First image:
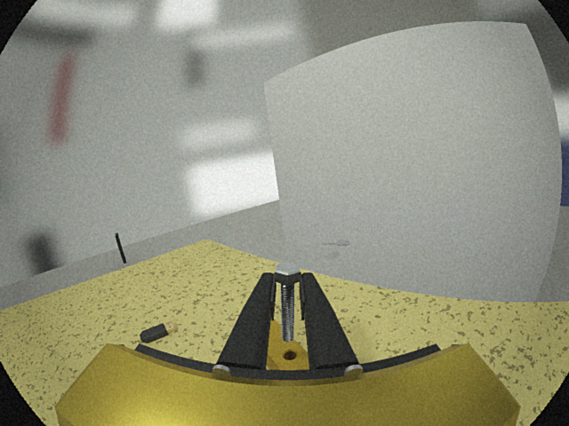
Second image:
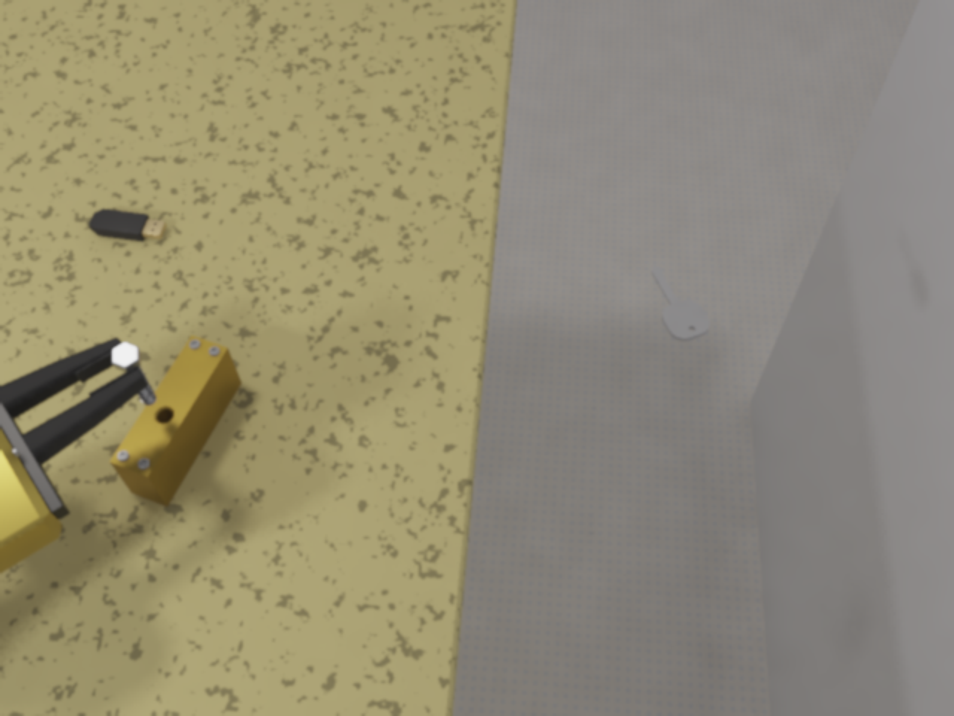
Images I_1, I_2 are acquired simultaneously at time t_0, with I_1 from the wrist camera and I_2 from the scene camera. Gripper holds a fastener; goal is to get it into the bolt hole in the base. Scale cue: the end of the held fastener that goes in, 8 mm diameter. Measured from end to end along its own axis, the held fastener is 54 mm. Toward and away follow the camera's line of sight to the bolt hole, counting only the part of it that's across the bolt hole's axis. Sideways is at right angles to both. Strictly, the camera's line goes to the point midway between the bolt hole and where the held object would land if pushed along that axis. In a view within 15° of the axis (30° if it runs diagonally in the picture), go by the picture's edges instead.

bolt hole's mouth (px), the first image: (289, 354)
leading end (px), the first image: (287, 338)
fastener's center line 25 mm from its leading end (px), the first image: (287, 310)
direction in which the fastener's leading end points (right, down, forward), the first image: [0.00, 0.98, 0.19]
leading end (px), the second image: (149, 399)
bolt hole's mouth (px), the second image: (164, 415)
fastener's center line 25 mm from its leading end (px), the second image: (138, 379)
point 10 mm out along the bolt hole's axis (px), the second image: (159, 406)
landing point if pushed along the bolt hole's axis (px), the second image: (160, 419)
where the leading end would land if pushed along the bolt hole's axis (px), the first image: (291, 357)
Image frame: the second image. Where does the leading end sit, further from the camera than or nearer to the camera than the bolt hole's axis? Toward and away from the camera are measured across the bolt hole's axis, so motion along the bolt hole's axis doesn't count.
nearer
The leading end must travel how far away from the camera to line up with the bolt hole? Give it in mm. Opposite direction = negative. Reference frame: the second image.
1.4
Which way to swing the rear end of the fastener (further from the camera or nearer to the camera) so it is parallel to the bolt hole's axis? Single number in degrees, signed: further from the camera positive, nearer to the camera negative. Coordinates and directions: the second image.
7
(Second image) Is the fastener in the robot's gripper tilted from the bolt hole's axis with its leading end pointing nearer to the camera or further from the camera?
further
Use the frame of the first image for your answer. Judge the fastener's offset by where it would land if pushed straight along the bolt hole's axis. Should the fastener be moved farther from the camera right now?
Yes
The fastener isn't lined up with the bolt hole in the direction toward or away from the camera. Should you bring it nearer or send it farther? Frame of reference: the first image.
Farther
